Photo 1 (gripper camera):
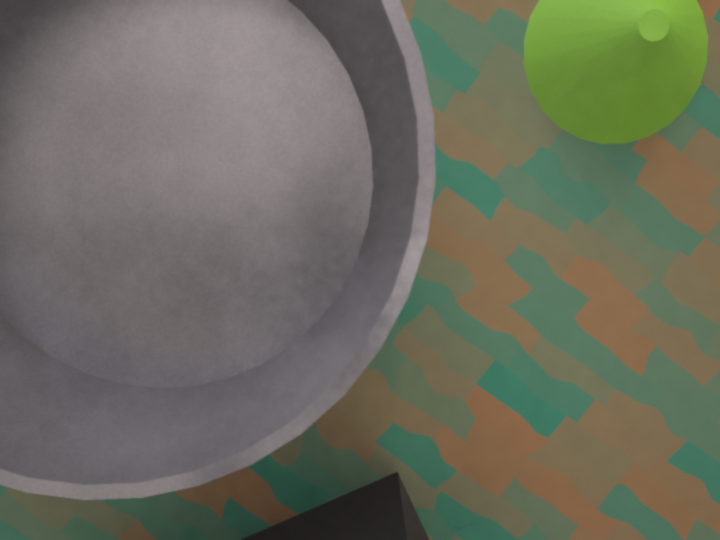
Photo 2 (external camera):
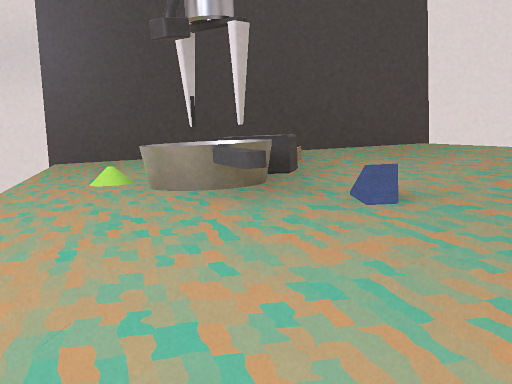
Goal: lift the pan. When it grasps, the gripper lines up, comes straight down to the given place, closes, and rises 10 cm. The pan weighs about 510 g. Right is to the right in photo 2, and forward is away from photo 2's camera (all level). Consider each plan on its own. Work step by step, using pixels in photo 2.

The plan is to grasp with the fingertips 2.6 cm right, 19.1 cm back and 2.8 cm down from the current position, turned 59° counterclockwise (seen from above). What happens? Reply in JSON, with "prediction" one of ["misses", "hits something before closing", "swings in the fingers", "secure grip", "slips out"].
Open fingertips: (190, 157) and (268, 152)
Their height above the table: 3.6 cm
Way in: clear.
The fingers overlap it by 0.6 cm from their tips.
Width at the pads: 2.1 cm
Once gripped, the pads press on it head-on.
Weight: about 510 g
Center of mass: (209, 170), 9.1 cm horizontally from the middle of where it's gripped
That's more twist than the pads can resist.
Answer: {"prediction": "swings in the fingers"}

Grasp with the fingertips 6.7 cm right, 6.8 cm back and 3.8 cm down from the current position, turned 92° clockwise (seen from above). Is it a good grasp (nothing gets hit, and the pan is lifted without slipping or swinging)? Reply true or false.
Open fingertips: (248, 158) and (290, 153)
Their height above the table: 2.7 cm
Way in: clear.
The fingers overlap it by 1.9 cm from their tips.
Width at the pads: 1.2 cm
Once gripped, the pads press on it about 30° from head-on.
Weight: about 510 g
Center of mass: (209, 170), 7.0 cm horizontally from the middle of where it's gripped
That's more twist than the pads can resist.
Answer: false

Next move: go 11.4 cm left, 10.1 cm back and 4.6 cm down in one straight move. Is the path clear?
Path of the gripper's tip: (215, 125) to (109, 171)
Height above the table: 6.4 cm to 1.9 cm
After 13.5 cm, a finger hits the pan at (148, 164).
Answer: No
